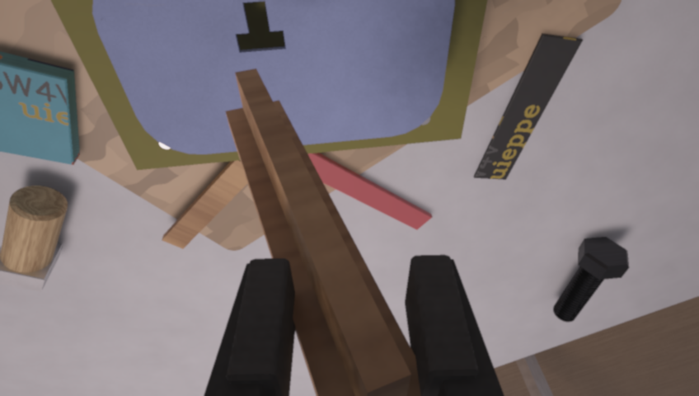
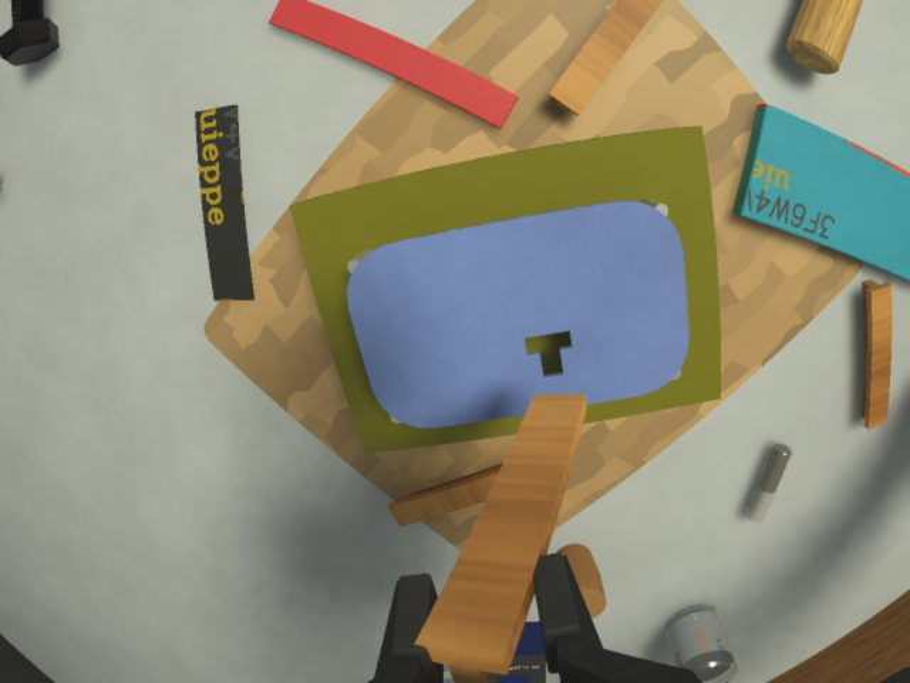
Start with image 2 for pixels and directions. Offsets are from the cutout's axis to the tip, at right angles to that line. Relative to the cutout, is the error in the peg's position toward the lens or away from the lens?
Toward the lens

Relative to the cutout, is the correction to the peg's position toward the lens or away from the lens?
Away from the lens

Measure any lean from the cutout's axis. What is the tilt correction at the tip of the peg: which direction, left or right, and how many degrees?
Left, 15°
